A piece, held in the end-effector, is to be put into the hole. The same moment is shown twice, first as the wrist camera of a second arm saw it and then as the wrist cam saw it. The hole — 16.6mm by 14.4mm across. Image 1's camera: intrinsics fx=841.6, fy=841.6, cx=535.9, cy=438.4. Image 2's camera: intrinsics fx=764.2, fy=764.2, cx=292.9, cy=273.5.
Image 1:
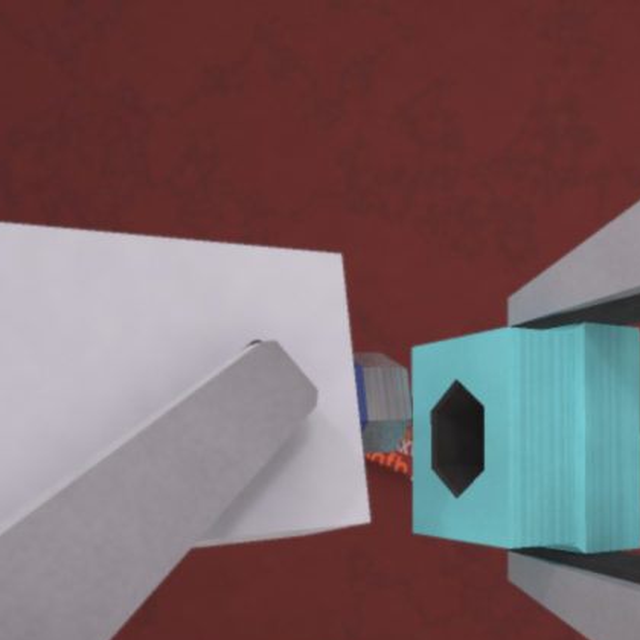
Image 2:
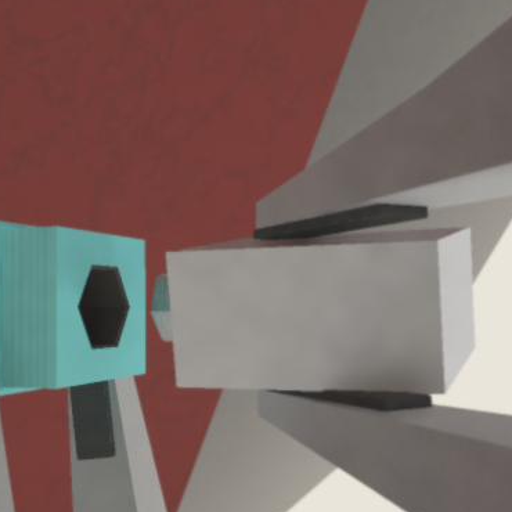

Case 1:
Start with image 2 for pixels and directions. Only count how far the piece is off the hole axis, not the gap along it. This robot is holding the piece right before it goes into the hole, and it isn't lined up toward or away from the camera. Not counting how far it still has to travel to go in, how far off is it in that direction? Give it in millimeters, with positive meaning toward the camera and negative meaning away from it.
-5.2 mm
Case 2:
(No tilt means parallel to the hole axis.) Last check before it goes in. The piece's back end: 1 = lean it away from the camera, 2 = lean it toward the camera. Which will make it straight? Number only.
1
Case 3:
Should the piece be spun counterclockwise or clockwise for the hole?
Clockwise
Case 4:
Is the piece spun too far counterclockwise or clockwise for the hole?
Counterclockwise
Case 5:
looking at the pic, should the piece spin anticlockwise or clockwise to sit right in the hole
clockwise
